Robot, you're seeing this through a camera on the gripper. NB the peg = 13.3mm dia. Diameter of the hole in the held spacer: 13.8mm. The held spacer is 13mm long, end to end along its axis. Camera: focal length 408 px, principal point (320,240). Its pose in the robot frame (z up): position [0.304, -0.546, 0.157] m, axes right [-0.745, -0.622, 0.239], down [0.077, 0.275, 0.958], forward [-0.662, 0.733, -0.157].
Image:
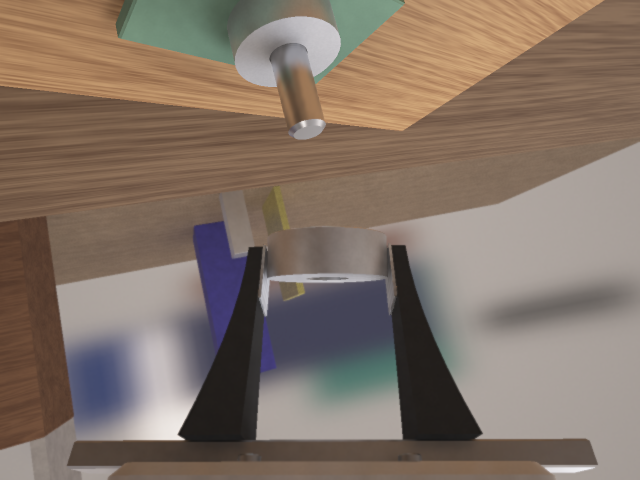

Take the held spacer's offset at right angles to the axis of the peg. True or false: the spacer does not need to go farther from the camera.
False
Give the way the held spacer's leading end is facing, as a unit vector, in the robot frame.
[-0.18, -0.14, -0.97]
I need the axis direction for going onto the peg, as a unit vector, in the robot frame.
[0.00, 0.00, -1.00]
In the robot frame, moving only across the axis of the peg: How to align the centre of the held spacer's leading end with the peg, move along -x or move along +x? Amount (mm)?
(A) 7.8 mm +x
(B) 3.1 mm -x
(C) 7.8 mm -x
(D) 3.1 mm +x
B
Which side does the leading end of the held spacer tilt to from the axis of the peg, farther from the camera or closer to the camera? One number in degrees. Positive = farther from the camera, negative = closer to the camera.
1
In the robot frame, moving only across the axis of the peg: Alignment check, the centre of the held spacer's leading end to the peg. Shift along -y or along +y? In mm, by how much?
-y, 0.6 mm
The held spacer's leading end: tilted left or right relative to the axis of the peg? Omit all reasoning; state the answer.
right
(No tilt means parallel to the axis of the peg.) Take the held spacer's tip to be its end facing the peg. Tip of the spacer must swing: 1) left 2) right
1
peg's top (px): (308,132)
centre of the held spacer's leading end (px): (326,237)
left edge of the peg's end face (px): (293,136)
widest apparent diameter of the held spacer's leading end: 118 px
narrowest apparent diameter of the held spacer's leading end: 21 px
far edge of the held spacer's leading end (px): (329,246)
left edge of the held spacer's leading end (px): (268,238)
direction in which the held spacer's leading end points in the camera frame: [-0.01, -0.99, 0.17]
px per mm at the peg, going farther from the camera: 1.2
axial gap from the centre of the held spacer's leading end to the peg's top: 37.4 mm
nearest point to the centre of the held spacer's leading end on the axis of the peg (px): (334,236)
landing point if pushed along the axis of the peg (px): (300,132)
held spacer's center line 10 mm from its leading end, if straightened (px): (334,267)
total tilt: 13°
